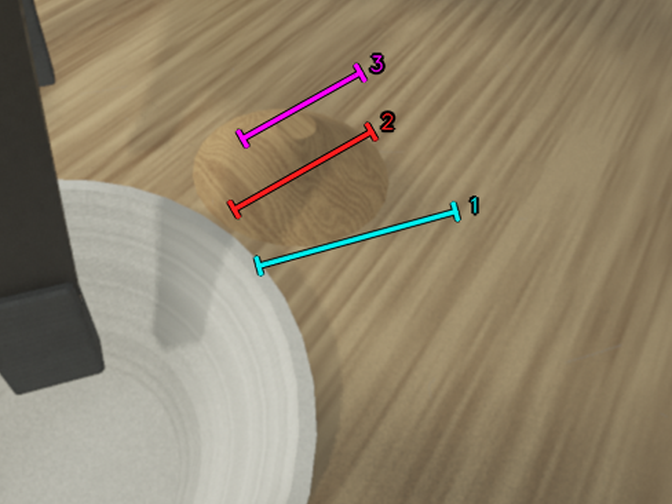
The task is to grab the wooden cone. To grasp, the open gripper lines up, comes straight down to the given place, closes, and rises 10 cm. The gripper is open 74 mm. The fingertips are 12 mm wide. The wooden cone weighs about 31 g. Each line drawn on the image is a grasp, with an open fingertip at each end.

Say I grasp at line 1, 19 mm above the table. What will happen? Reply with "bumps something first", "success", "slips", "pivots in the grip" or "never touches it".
never touches it
